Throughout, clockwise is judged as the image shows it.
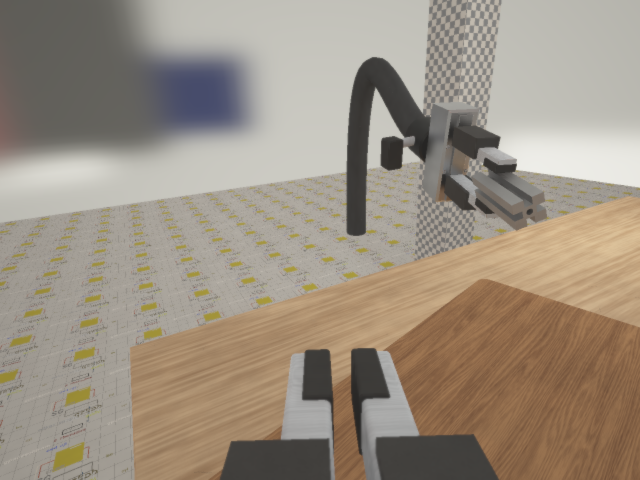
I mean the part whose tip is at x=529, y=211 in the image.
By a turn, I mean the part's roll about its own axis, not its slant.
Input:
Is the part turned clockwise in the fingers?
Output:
No
